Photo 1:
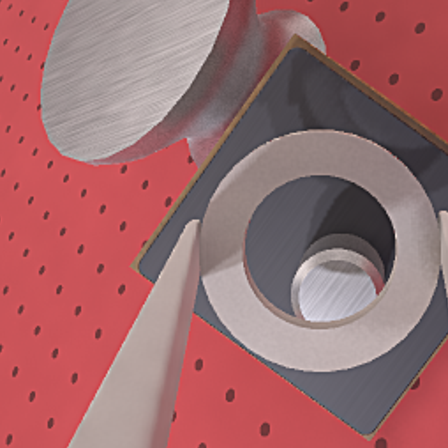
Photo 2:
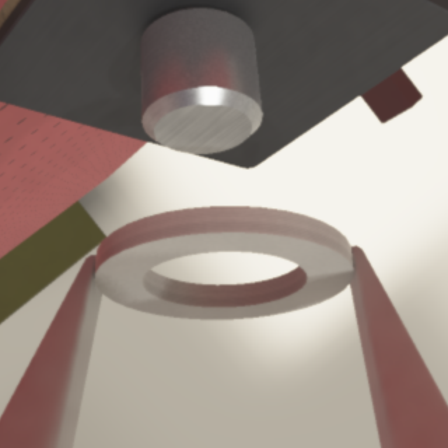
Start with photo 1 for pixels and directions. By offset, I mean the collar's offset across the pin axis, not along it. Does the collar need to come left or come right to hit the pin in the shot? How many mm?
Right, 2.4 mm

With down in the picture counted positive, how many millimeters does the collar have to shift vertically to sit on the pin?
15.6 mm

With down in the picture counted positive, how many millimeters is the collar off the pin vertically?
-15.6 mm

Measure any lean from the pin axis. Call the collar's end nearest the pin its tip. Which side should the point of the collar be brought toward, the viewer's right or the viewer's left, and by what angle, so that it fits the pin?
The viewer's right, 3°

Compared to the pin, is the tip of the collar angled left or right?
Left.
